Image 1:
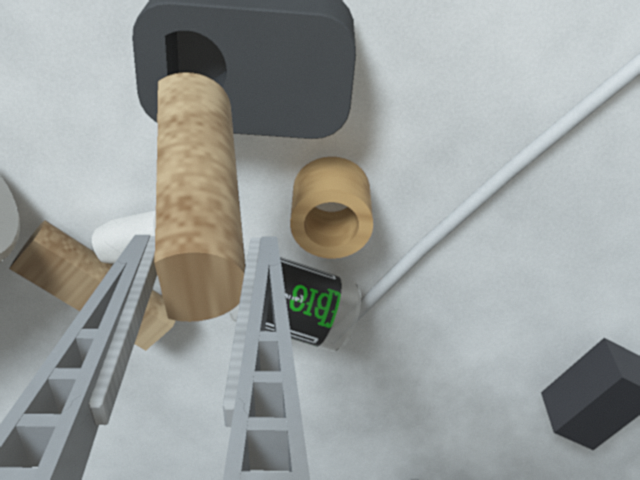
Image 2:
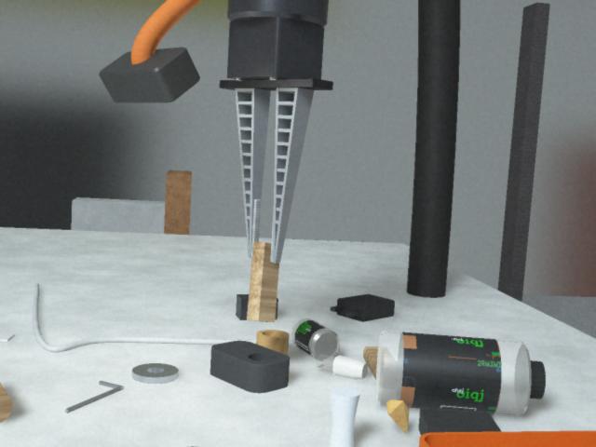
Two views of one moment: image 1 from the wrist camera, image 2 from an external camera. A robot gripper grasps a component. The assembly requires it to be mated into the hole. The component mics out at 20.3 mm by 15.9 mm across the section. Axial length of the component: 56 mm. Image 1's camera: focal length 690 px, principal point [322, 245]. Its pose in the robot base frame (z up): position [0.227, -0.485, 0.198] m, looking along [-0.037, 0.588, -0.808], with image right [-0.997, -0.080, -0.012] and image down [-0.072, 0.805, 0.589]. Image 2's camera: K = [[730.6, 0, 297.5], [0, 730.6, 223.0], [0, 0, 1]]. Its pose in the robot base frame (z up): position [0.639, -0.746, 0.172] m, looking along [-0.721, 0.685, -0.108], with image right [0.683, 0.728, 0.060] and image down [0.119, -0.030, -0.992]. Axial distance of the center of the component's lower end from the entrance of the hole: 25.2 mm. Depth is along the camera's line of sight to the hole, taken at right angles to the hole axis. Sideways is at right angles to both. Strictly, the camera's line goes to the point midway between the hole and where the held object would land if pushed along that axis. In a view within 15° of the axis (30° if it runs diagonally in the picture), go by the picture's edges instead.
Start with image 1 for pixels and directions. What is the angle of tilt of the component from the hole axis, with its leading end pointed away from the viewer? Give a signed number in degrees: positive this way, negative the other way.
-6
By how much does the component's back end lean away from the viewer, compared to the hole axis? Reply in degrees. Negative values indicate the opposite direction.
6
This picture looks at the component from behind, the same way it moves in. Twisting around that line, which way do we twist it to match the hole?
Clockwise.
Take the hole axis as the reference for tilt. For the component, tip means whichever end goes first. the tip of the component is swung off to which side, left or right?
left
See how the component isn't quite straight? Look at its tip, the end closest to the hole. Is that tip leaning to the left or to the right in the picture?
Left
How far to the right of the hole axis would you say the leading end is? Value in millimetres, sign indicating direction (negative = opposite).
4
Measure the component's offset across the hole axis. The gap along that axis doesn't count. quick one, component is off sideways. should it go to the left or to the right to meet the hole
to the left
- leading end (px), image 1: [188, 109]
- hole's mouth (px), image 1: [188, 68]
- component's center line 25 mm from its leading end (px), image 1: [190, 179]
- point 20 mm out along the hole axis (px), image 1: [174, 99]
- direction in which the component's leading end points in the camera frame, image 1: [-0.15, -0.73, 0.66]
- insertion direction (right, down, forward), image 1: [0.01, -0.59, 0.81]
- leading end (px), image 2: [260, 321]
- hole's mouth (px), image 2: [262, 357]
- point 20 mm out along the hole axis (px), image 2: [264, 329]
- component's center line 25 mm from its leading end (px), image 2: [263, 286]
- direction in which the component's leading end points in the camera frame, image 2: [-0.08, 0.99, -0.15]
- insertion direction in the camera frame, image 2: [-0.06, 0.99, 0.11]
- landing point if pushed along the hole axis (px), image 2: [258, 355]
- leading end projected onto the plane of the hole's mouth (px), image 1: [204, 69]
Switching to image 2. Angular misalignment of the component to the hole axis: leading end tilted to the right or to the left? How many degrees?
2° left
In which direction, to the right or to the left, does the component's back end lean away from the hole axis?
right
